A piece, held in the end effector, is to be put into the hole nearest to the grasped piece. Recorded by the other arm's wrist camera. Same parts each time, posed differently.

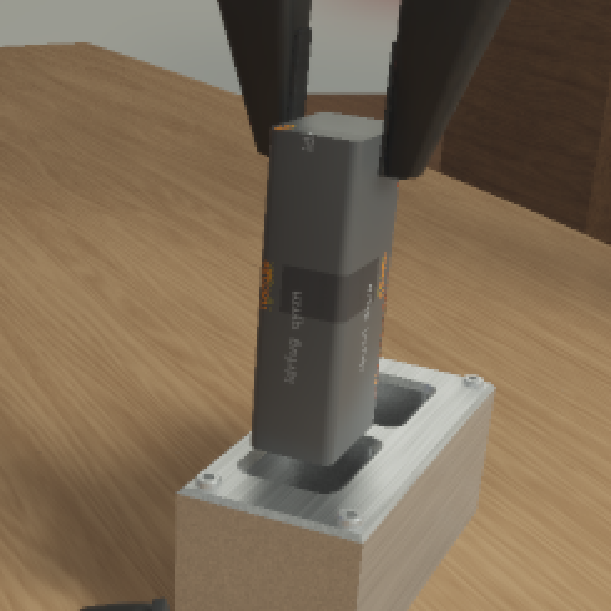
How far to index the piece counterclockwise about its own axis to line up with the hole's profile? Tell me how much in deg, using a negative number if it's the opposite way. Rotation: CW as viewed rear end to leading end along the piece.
0.0
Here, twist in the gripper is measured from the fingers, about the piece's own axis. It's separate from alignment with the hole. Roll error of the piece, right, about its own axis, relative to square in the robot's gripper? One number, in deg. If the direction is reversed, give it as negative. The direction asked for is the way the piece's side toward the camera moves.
0.0
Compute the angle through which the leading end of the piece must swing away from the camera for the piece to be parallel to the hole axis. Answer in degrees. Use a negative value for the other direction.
0.0

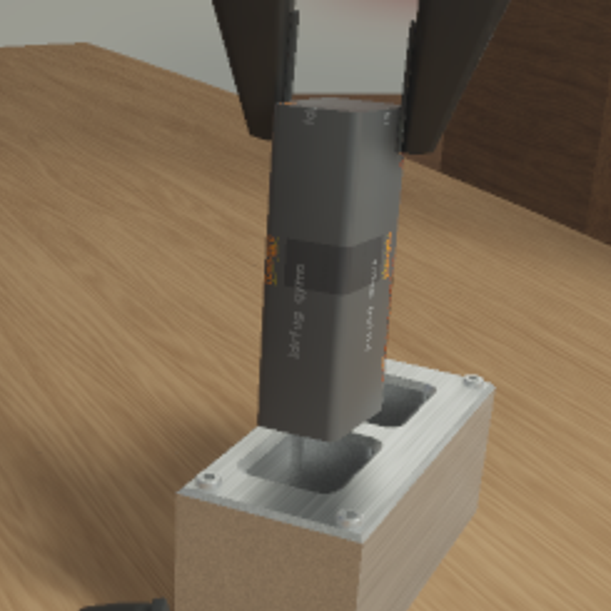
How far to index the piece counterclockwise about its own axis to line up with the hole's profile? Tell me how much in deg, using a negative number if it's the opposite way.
+2.7
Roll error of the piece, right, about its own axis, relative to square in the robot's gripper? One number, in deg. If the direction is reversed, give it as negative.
-20.7
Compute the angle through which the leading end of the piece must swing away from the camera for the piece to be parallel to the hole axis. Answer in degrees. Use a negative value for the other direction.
+3.9

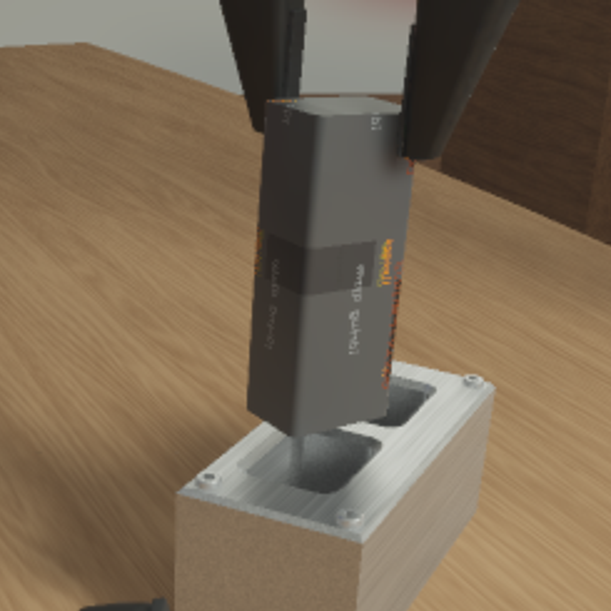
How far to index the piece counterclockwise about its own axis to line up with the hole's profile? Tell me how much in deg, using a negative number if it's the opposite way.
+29.6
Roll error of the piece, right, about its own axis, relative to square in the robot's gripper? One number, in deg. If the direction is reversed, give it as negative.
-28.7
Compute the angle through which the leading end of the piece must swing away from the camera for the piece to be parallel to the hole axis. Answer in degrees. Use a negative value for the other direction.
0.0

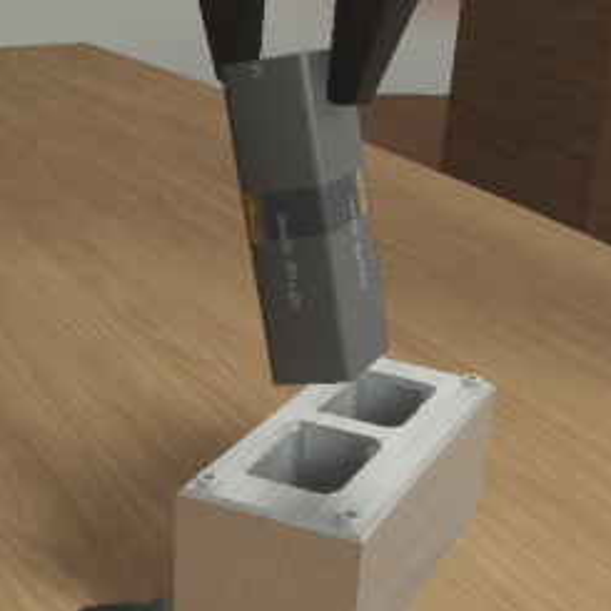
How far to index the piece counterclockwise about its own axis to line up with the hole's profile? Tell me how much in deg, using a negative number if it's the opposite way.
-2.7
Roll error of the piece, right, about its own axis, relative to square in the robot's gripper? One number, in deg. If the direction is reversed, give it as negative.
+17.4
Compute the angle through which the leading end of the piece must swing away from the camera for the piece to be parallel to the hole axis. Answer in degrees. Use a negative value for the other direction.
+5.0
